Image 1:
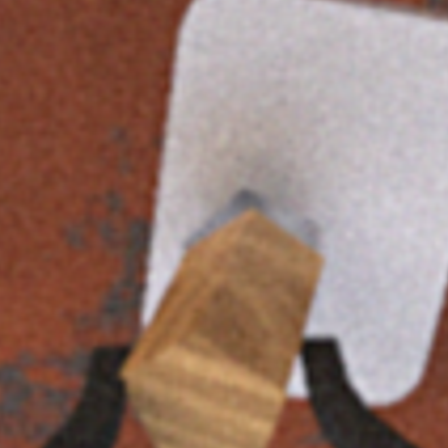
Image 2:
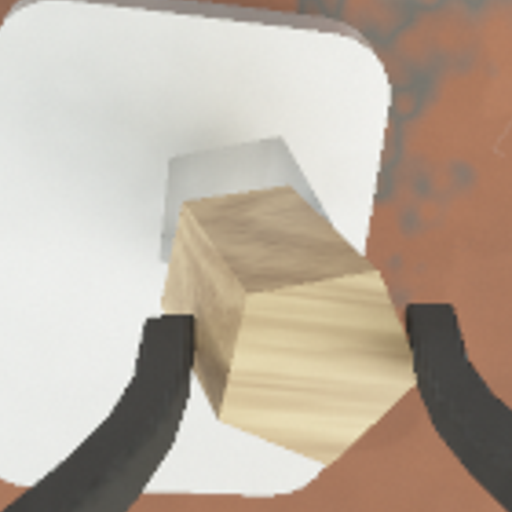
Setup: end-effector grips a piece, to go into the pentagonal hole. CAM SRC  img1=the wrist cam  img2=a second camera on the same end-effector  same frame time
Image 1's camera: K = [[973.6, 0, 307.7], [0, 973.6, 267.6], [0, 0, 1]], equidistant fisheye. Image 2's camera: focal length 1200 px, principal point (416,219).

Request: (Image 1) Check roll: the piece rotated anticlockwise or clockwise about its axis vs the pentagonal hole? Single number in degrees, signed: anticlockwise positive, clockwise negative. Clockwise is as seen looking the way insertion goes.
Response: -7

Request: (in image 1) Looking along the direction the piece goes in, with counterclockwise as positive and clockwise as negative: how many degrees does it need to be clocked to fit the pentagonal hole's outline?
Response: 7°

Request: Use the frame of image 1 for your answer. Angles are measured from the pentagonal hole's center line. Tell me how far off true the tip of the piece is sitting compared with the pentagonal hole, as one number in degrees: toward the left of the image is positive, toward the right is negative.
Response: -11°

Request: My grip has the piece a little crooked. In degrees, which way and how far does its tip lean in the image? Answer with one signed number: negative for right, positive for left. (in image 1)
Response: -11°

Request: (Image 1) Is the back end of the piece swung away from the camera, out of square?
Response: Yes

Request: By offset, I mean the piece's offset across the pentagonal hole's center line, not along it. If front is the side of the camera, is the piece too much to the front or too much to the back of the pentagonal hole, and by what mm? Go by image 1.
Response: Too much to the front, 3.1 mm.
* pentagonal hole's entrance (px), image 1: (255,256)
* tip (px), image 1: (256,273)
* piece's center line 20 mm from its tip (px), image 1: (236,323)
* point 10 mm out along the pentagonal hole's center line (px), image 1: (255,275)
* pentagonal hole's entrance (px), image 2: (241,216)
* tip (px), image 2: (243,263)
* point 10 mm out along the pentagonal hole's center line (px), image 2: (243,237)
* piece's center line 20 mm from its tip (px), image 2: (271,301)
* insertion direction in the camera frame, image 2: [-0.18, -0.38, 0.91]
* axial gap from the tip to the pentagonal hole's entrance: 14.8 mm
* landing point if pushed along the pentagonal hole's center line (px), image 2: (240,231)
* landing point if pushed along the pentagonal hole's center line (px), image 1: (257,245)

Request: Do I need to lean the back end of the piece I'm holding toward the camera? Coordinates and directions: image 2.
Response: No.

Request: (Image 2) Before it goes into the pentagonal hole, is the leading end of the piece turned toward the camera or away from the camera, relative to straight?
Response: away

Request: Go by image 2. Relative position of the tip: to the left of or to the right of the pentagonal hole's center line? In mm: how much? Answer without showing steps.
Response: 0.6 mm left
